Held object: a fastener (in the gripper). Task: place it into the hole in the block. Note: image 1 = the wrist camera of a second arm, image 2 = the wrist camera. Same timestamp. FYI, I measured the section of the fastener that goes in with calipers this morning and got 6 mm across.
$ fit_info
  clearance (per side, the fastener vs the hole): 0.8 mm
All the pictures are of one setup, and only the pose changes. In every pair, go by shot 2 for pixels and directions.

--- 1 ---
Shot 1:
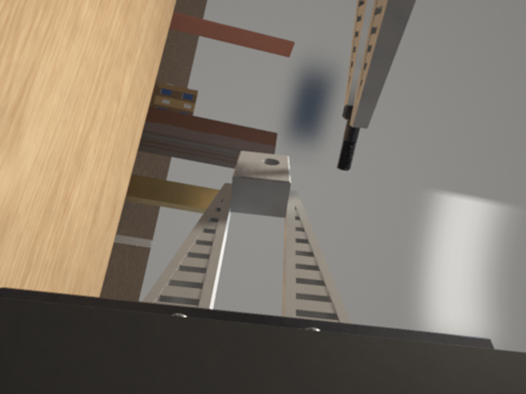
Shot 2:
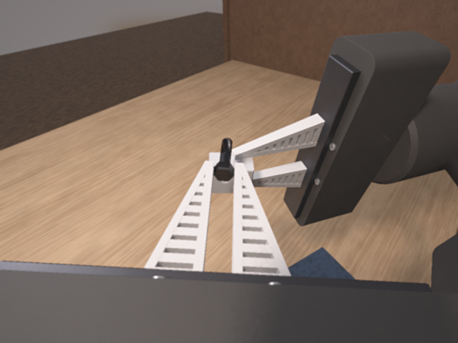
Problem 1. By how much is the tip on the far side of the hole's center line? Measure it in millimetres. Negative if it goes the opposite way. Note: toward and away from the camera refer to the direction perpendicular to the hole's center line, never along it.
-31.0
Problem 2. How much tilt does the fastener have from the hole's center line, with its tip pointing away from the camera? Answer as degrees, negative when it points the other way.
+1

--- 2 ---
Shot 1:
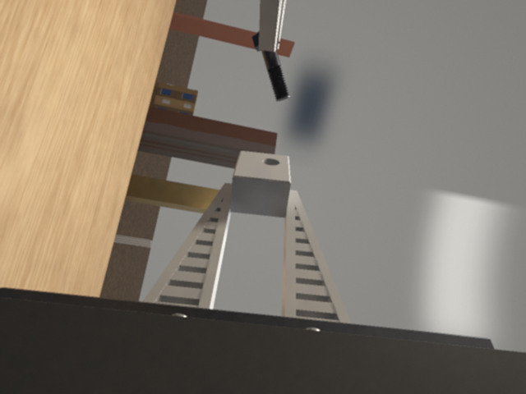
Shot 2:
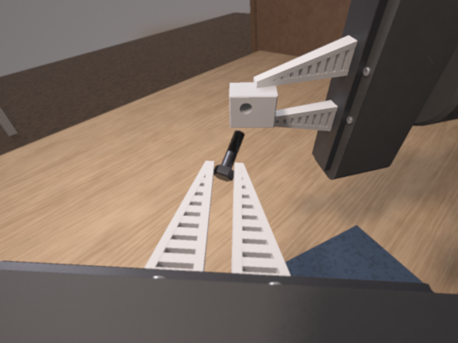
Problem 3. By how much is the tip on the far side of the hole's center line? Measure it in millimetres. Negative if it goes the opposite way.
-1.9
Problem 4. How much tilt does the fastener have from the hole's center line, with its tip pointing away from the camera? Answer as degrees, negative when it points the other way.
-25

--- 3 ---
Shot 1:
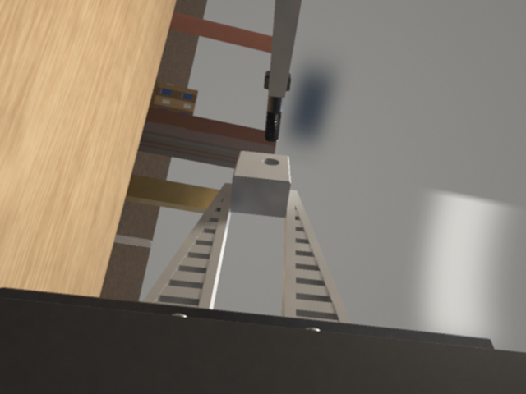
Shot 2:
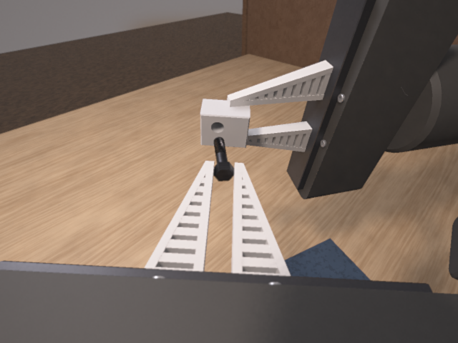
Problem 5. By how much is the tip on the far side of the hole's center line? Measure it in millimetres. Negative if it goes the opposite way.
+1.0
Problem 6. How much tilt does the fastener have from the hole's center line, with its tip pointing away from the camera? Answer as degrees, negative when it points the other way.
0
